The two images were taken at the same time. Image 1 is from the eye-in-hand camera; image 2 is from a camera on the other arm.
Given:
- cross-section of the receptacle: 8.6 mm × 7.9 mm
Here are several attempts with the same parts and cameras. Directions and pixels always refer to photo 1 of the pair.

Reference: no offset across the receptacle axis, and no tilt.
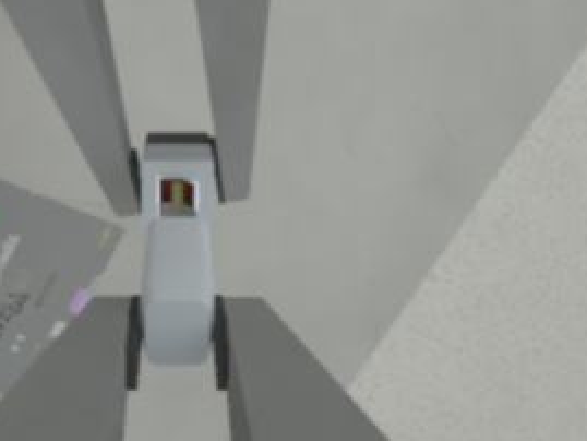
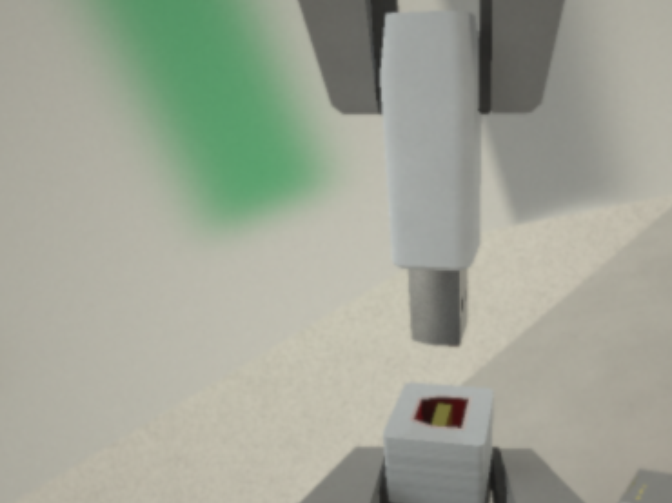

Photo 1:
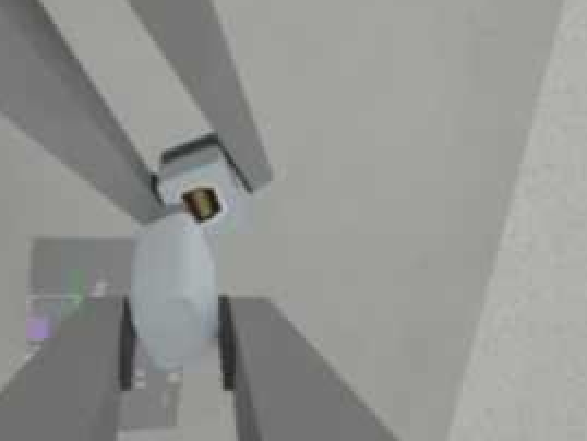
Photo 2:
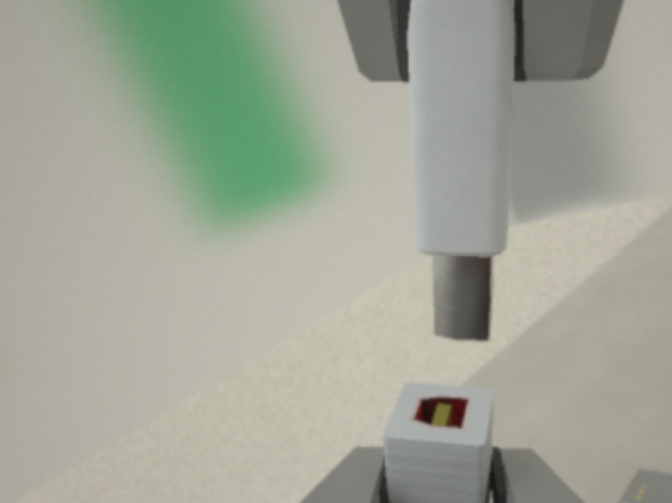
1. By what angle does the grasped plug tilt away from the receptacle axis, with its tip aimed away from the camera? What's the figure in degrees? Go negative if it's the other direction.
0

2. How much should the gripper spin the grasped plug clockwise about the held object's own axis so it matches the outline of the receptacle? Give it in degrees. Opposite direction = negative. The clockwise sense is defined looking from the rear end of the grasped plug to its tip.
2

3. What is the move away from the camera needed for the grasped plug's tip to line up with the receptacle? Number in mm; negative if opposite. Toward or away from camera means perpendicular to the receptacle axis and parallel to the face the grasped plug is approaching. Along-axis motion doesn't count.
3.4

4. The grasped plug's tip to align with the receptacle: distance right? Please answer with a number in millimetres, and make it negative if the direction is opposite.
5.8

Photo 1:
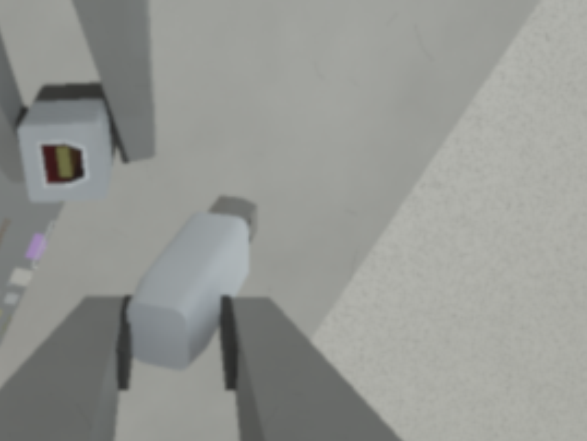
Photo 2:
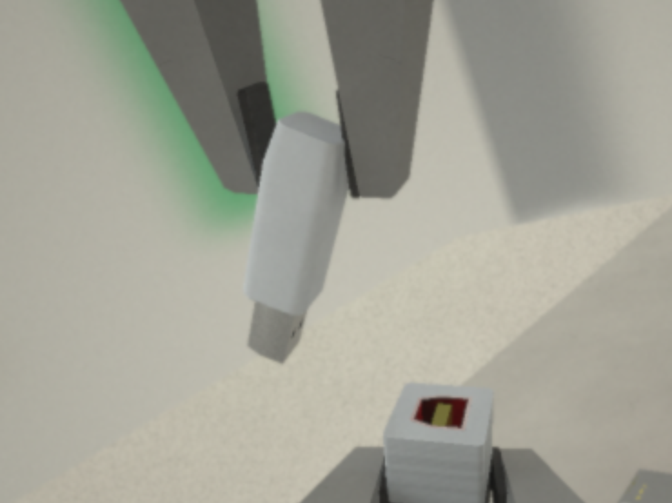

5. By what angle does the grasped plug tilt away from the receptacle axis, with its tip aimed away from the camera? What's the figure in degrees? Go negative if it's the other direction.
1

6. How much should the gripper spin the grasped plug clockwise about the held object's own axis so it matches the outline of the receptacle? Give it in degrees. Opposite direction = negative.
1

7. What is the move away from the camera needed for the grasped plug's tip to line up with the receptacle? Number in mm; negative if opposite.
-6.7

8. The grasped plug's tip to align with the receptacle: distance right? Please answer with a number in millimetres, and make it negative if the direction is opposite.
-34.3

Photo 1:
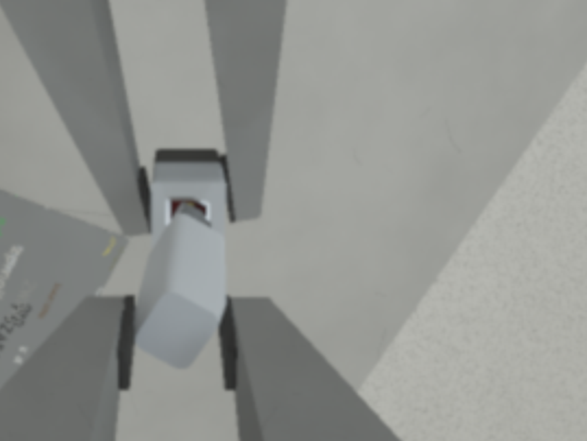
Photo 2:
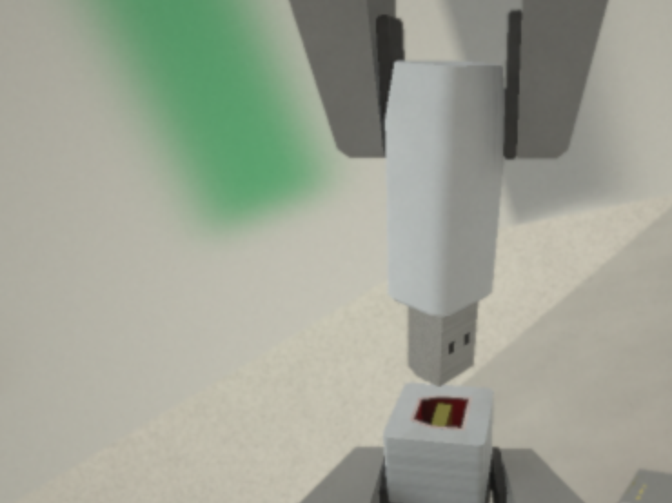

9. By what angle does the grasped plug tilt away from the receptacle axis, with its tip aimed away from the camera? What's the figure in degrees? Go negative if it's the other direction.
2

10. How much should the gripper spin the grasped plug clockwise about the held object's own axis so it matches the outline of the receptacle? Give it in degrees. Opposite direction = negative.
-30

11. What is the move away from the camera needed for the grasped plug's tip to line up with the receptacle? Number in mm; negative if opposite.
2.0

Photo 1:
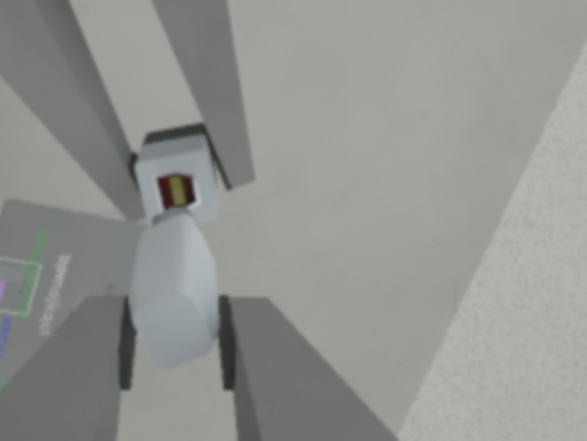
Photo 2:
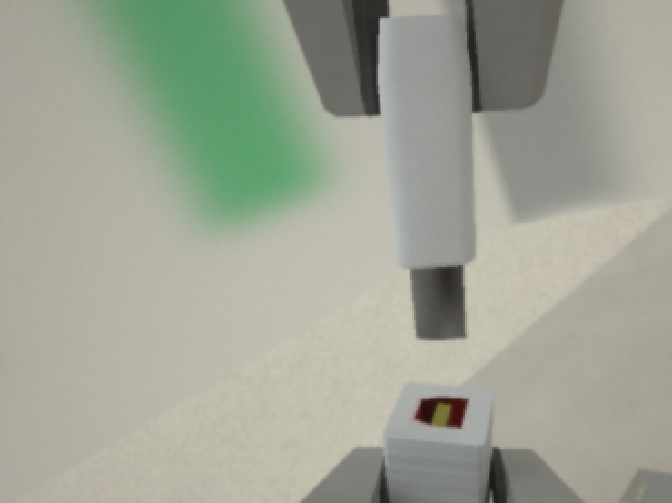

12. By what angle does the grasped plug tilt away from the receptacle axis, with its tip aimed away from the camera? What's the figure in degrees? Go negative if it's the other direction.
2

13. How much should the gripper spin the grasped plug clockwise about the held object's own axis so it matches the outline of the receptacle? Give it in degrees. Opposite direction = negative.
15

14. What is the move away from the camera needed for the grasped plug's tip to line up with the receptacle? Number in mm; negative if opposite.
-1.8

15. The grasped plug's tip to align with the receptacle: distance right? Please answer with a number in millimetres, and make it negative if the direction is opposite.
-1.0
